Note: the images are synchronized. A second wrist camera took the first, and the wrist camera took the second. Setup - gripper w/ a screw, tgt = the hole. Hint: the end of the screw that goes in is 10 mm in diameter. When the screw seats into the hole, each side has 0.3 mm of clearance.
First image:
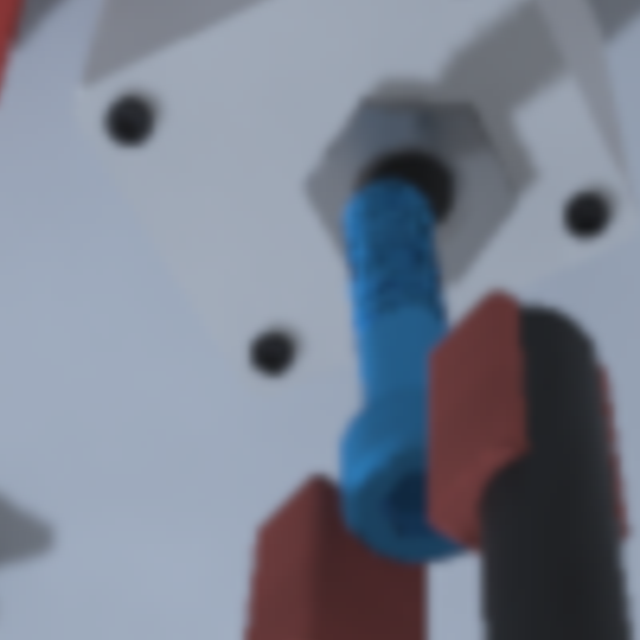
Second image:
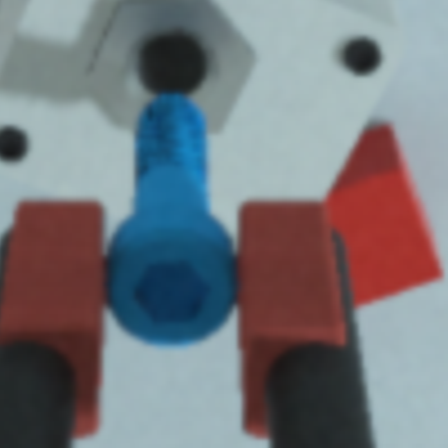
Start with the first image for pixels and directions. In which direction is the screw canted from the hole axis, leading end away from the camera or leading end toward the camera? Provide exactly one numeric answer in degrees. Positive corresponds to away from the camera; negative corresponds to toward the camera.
-4
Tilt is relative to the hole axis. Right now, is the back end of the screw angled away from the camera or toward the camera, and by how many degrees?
Away from the camera, 4 degrees
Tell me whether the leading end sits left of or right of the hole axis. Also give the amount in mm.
Left, 2.8 mm
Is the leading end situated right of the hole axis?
No
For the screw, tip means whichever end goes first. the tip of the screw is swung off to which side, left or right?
left
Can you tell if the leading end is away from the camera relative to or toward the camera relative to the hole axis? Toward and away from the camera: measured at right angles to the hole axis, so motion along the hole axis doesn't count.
Toward
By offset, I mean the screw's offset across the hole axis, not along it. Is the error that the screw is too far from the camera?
No
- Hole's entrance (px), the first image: [411, 199]
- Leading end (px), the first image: [386, 219]
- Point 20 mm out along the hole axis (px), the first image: [413, 283]
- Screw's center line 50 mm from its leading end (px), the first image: [425, 495]
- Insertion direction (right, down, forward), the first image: [-0.02, -0.59, 0.81]
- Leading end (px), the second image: [171, 126]
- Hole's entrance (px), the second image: [171, 71]
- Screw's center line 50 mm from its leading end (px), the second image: [171, 286]
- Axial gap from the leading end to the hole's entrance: 9.8 mm
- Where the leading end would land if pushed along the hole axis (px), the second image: [171, 95]
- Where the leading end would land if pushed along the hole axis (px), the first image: [386, 179]
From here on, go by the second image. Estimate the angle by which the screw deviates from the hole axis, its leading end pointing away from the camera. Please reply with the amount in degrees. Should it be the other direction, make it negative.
5
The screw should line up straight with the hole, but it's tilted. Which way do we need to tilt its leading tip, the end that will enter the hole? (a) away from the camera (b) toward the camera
b
